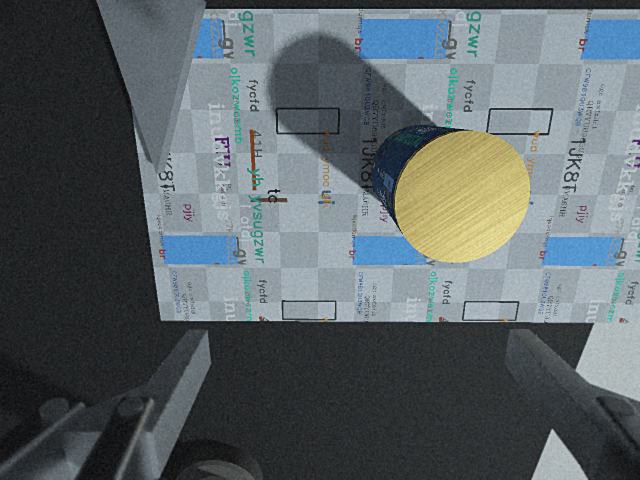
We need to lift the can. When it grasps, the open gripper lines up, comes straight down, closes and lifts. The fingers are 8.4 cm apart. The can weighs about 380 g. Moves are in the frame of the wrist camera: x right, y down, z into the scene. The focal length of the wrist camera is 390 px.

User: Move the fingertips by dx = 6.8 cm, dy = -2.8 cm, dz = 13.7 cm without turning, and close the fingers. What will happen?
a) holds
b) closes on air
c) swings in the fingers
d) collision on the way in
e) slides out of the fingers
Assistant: e

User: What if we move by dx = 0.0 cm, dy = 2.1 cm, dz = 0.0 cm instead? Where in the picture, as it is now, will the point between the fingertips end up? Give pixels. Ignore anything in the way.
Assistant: [357, 420]

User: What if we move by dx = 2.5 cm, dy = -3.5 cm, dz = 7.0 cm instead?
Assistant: [397, 229]
